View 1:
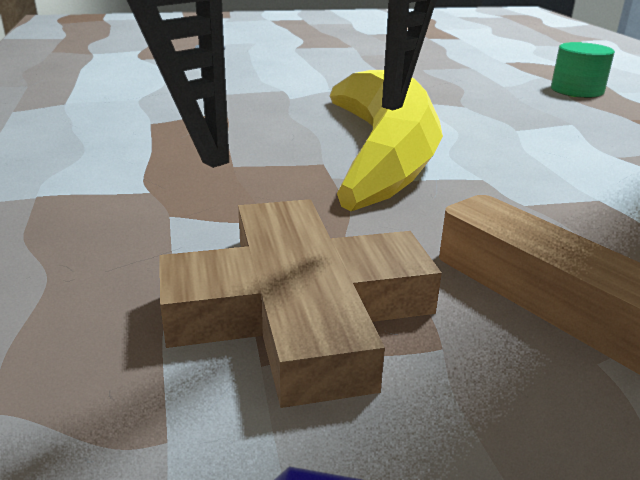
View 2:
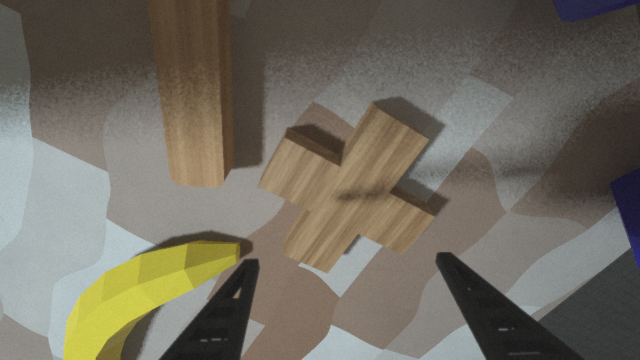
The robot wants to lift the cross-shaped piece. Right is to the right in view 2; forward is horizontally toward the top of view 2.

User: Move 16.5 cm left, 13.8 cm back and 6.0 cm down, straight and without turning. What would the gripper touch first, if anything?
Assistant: The banana

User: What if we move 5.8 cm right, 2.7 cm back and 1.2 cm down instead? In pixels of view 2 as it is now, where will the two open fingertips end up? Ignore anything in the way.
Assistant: (403, 291) and (547, 286)

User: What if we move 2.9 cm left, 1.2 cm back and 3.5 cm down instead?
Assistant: (210, 233) and (343, 228)

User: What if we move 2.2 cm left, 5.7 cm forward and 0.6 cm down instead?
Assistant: (167, 95) and (385, 89)
